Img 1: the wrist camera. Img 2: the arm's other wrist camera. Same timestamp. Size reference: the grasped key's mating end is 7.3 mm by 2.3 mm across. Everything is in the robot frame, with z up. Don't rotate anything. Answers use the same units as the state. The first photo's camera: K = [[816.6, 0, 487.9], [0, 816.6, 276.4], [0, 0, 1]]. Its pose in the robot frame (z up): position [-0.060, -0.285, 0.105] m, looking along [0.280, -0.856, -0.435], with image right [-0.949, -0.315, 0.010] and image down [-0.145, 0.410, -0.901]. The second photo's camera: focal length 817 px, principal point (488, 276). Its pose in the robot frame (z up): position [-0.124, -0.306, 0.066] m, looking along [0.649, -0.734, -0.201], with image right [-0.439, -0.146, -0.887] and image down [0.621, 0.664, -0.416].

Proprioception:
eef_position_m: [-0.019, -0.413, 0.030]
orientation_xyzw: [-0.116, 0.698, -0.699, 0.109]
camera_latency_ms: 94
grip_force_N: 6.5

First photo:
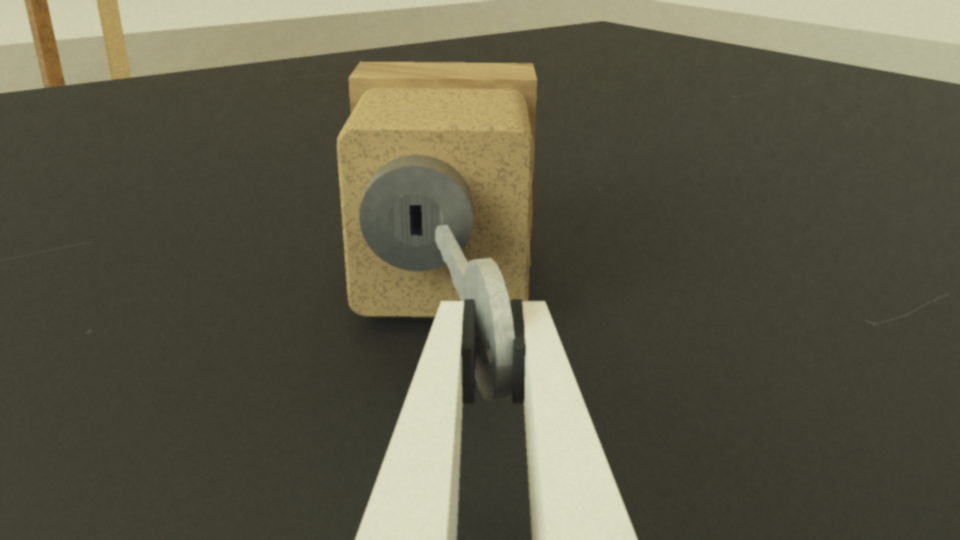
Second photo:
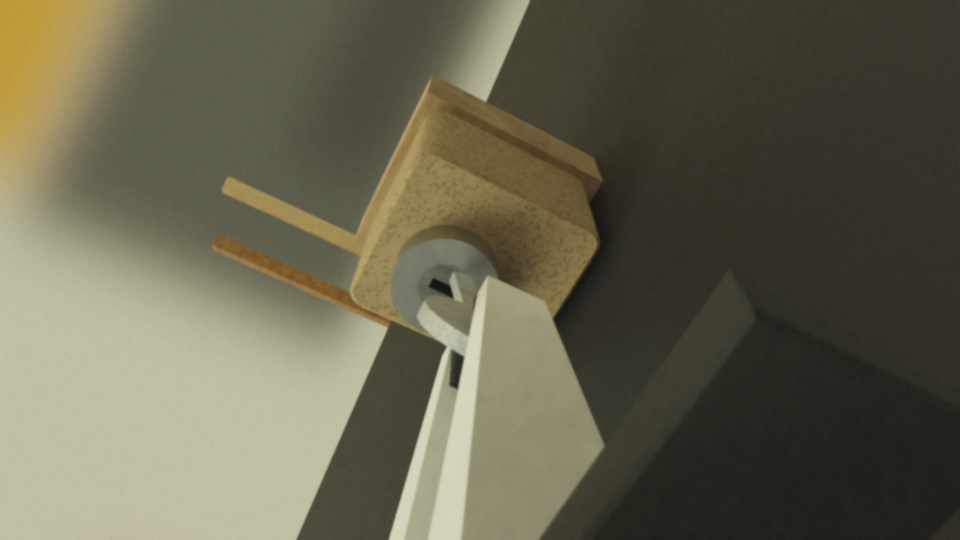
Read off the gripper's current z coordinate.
0.030 m

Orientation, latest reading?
[-0.116, 0.698, -0.699, 0.109]

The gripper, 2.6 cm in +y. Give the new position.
[-0.019, -0.387, 0.030]

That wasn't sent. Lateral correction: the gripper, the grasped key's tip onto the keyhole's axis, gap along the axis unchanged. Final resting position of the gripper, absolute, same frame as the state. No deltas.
[-0.013, -0.411, 0.032]
